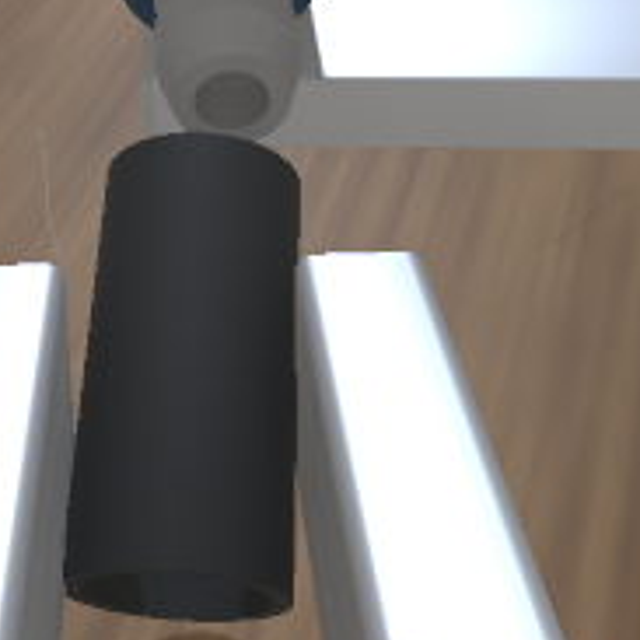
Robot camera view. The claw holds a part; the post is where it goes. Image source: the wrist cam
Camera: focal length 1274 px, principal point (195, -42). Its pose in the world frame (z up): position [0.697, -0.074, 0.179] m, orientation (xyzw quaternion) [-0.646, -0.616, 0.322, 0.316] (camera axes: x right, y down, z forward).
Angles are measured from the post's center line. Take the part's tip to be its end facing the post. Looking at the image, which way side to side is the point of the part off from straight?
Right
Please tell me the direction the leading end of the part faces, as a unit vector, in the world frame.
[-0.96, 0.10, 0.27]
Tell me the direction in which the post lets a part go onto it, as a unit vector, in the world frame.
[-1.00, 0.00, -0.04]
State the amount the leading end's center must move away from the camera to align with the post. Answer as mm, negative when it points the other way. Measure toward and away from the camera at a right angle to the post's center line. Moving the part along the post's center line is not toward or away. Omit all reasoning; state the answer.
-2.5
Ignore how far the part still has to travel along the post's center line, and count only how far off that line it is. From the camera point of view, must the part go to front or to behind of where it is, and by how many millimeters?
To front, 2.5 mm
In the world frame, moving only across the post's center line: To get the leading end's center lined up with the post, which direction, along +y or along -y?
+y
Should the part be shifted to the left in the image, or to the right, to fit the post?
It should be shifted to the right.
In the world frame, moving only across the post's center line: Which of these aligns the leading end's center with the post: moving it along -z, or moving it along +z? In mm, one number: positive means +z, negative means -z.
2.6
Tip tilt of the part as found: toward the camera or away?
As found, the tip is tilted 18° toward the camera.
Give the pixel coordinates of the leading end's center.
(203, 178)
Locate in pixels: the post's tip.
(231, 100)
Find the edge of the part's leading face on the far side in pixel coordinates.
(211, 222)
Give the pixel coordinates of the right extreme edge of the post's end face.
(291, 96)
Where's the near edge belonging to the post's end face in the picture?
(229, 53)
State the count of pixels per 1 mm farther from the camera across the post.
9.6
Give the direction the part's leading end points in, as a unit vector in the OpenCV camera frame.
[0.06, -0.79, 0.61]
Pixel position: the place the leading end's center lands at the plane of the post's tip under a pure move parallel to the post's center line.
(201, 126)
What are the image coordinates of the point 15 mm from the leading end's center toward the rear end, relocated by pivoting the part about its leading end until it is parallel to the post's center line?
(212, 334)
